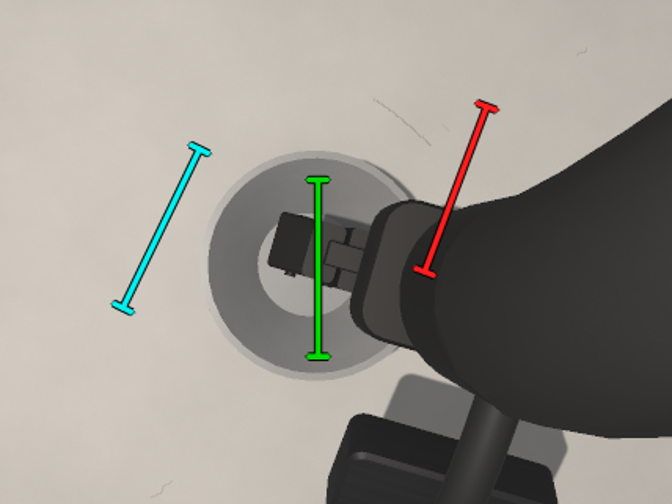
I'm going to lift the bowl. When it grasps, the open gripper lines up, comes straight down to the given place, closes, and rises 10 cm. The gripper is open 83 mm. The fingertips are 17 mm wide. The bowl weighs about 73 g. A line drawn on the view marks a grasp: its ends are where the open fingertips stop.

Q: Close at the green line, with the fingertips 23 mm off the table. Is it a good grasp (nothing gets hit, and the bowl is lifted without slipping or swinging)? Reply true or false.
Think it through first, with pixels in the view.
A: Open fingertips: (318, 356) and (318, 179)
Way in: a finger hits the bowl at (341, 162).
Answer: false
